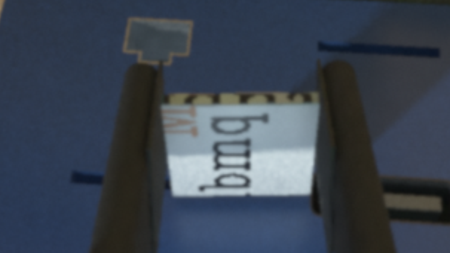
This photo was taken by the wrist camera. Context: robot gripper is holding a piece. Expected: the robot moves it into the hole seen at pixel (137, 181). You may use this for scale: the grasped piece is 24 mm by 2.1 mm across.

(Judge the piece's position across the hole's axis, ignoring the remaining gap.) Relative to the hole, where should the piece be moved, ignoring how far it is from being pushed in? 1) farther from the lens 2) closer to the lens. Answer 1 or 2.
1

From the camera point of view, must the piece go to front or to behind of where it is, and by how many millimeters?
To behind, 5.7 mm

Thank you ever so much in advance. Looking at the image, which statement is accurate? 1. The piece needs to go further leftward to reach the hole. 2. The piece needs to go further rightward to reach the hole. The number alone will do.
1

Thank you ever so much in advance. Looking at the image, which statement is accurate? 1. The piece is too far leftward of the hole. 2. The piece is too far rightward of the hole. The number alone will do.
2

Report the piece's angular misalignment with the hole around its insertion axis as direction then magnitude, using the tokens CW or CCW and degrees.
CCW 4.6

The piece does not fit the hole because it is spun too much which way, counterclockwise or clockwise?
counterclockwise

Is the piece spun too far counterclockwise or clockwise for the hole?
Counterclockwise
